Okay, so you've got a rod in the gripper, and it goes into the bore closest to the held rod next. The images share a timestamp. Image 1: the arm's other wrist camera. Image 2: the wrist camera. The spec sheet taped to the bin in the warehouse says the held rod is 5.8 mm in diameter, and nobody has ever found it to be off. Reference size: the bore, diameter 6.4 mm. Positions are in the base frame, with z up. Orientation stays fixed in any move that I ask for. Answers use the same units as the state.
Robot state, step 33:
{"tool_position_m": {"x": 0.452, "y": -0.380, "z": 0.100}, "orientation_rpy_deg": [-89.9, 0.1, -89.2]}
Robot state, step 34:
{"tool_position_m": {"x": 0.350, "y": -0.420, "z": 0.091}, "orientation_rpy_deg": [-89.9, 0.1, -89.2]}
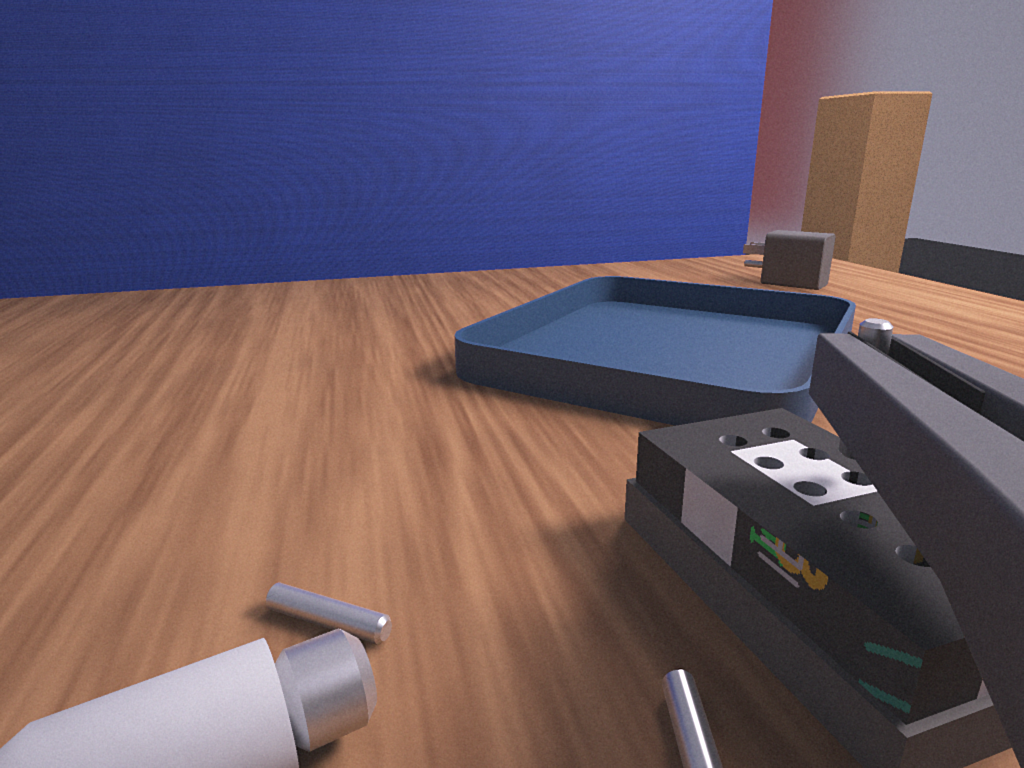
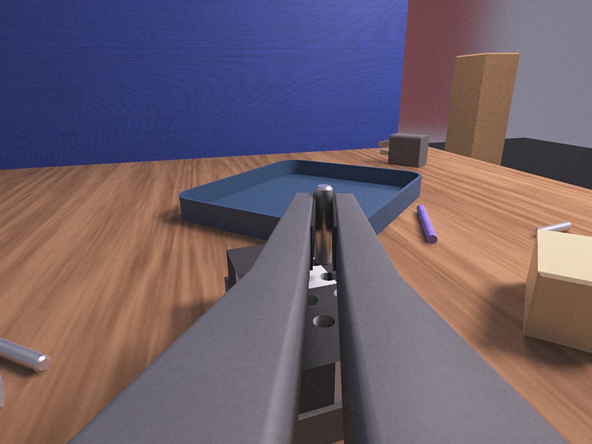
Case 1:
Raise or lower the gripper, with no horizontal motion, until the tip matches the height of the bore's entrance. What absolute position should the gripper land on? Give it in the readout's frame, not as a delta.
{"x": 0.350, "y": -0.420, "z": 0.086}
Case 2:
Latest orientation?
[-89.9, 0.1, -89.2]
